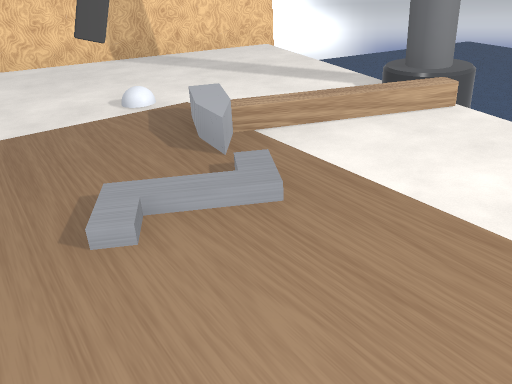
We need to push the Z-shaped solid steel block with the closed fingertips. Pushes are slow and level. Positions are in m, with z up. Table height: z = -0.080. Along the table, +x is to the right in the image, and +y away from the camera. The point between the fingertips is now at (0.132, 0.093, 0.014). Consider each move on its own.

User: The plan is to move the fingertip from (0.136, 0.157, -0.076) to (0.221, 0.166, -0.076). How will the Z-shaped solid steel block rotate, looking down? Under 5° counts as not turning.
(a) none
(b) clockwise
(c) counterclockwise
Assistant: b

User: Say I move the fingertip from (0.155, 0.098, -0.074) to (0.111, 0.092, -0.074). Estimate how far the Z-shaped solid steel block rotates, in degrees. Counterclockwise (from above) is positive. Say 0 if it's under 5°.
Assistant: -13

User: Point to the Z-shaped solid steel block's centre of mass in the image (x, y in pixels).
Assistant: (192, 192)

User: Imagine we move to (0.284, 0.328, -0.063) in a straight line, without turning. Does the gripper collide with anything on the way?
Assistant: No

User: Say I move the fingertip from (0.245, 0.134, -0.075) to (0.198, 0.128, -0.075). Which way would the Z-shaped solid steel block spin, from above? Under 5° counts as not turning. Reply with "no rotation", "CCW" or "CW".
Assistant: no rotation

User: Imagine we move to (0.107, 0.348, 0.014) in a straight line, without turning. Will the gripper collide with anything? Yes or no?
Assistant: No

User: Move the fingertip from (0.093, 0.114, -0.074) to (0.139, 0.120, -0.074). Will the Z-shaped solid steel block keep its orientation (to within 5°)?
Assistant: Yes

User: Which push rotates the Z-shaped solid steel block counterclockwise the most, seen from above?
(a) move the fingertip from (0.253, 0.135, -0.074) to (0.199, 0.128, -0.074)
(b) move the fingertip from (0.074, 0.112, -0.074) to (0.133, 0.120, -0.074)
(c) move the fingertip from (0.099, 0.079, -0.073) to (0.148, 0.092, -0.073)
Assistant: (c)

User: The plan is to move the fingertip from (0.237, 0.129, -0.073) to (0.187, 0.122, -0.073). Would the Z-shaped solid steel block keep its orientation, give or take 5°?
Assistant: Yes

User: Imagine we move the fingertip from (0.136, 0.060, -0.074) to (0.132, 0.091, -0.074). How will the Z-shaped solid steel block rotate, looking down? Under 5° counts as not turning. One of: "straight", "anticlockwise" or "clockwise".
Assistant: clockwise

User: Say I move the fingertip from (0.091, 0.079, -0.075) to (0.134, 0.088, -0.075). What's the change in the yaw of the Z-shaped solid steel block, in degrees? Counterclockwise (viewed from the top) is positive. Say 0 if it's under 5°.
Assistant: 11

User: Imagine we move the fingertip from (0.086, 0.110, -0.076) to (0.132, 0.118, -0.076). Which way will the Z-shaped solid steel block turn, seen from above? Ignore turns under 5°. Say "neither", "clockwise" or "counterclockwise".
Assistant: neither

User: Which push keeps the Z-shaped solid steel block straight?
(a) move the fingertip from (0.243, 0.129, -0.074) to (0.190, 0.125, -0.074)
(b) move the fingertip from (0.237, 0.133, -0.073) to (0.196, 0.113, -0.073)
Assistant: (a)

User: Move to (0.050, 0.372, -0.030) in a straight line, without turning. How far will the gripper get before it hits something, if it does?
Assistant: All the way
